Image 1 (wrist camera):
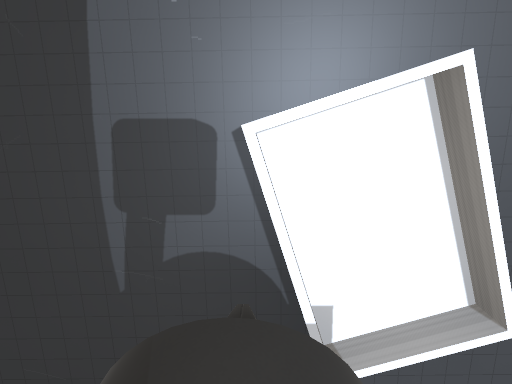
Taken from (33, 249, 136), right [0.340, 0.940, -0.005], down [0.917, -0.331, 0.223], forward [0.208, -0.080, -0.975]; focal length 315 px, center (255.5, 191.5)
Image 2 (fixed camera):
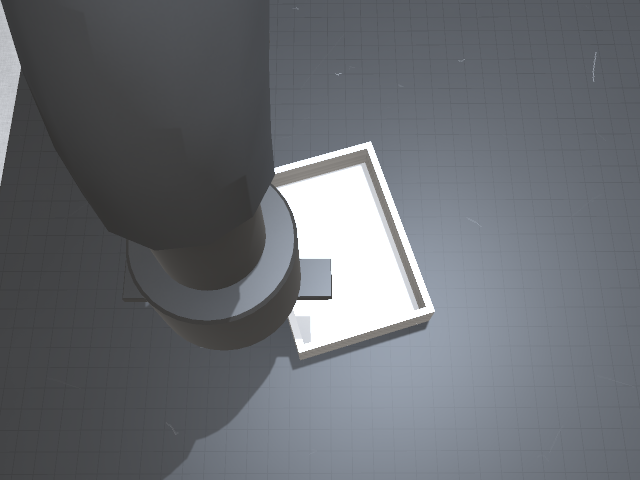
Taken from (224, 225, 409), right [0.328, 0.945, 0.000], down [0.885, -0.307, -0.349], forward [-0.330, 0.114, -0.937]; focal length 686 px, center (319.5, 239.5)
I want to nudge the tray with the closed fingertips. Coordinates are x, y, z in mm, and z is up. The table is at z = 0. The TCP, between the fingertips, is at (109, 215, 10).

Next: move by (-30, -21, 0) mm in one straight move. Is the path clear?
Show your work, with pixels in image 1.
Path of the gripper's tip: (243, 308) to (174, 264)
Height above the table: 10 mm to 10 mm
Nothing is in the way.
Answer: Yes

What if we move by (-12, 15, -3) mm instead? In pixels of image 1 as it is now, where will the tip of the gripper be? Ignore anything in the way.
(266, 273)

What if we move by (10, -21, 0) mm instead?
(207, 340)
